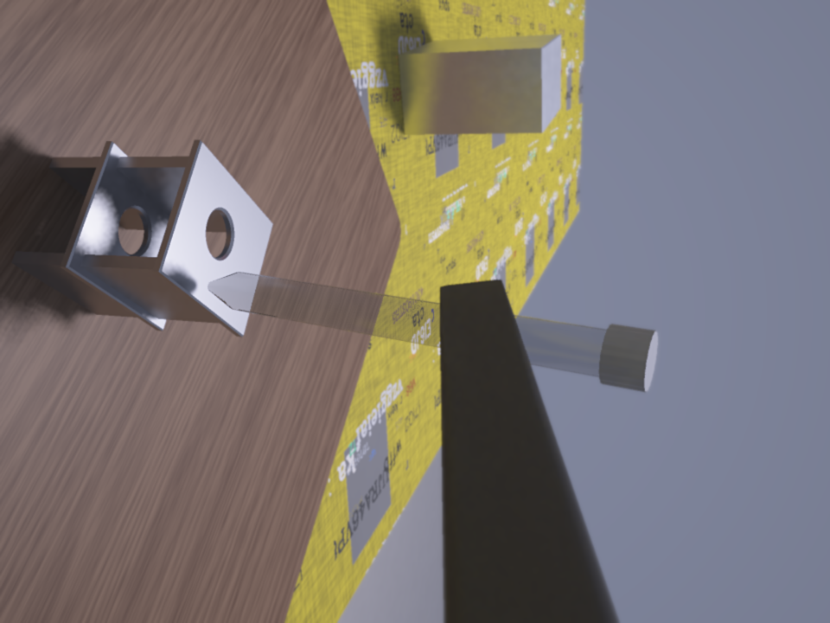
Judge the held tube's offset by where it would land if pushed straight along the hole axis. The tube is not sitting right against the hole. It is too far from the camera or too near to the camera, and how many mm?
Too near to the camera, by 8.1 mm.

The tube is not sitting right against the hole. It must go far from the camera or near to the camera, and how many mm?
Far from the camera, by 8.1 mm.

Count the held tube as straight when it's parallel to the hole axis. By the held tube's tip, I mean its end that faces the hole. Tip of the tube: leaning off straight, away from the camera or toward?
Away

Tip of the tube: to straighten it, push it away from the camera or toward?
Toward

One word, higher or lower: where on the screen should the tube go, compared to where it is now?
higher

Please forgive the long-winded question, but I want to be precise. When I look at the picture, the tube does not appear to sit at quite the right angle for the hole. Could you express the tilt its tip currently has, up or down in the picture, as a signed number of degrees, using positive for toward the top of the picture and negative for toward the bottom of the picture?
+5°

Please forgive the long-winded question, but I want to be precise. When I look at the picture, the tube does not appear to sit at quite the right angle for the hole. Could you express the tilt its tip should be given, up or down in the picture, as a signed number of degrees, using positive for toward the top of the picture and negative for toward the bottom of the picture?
-5°
